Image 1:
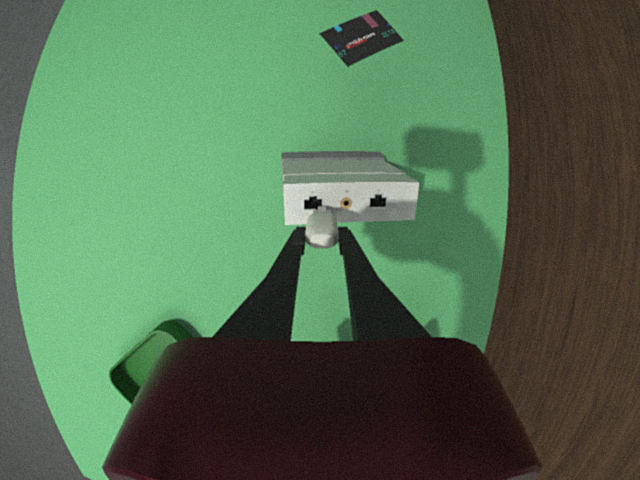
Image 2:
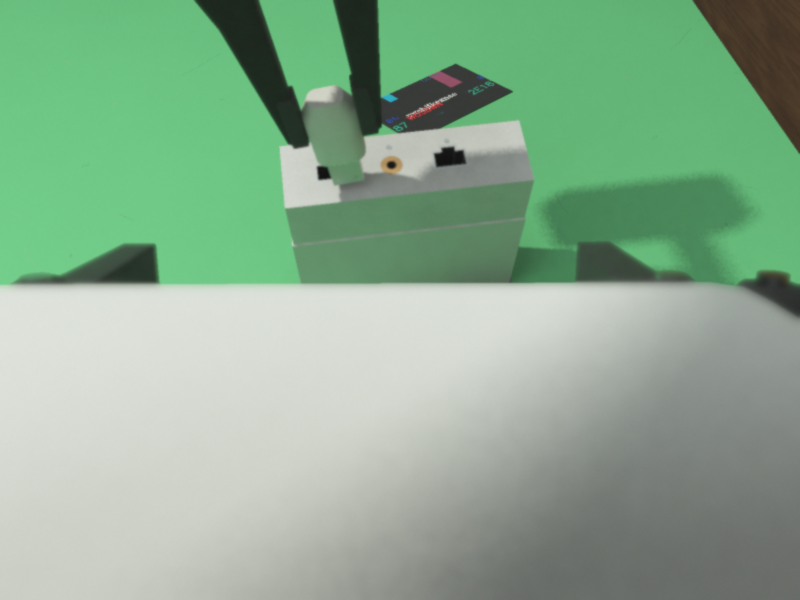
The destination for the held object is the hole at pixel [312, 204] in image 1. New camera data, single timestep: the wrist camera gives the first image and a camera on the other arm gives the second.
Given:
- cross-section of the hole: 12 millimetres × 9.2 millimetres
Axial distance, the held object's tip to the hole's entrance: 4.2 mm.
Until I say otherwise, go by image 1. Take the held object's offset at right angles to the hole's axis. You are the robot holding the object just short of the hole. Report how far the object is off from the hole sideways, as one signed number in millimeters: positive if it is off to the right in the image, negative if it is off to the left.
+3.8 mm
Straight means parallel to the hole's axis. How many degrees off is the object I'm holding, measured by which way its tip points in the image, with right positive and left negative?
6°
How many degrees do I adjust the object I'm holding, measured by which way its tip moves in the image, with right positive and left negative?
-6°
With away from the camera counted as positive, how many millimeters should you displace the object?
-7.3 mm
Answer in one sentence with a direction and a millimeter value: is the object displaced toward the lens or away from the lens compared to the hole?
It is displaced 7.3 mm away from the lens.
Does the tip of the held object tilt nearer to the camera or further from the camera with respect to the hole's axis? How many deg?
4 deg further
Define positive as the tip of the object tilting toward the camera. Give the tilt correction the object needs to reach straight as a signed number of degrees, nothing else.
4
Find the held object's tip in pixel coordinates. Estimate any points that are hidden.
(322, 214)
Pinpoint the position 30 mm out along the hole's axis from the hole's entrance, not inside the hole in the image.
(317, 221)
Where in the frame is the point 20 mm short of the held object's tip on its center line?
(322, 225)
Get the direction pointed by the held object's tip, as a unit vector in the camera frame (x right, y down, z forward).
[0.00, -0.40, 0.91]
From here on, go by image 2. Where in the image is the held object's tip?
(348, 176)
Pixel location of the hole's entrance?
(332, 171)
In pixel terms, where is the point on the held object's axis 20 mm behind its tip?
(338, 142)
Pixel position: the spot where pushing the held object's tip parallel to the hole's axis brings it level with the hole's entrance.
(349, 182)
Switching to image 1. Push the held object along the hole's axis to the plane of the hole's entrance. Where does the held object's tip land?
(321, 212)
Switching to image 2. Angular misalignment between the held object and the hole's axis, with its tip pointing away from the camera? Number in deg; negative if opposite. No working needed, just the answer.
-2
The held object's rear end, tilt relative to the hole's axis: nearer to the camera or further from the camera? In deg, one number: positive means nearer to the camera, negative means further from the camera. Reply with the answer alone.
-2
